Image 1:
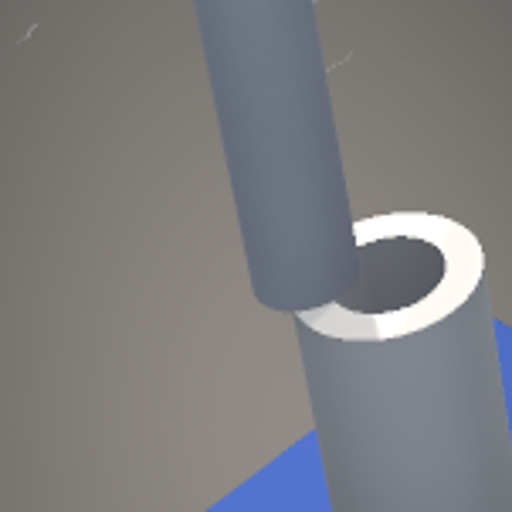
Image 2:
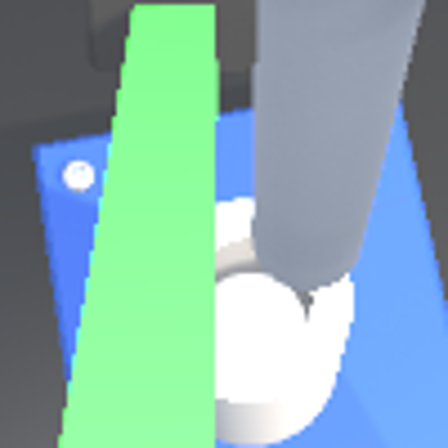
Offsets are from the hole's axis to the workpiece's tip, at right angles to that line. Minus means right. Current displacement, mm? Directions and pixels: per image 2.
-6 mm
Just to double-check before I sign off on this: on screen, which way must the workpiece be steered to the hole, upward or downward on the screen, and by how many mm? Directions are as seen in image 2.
Downward, 7 mm
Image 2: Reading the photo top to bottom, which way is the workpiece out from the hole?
Toward the top
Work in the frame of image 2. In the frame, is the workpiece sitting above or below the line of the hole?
Above
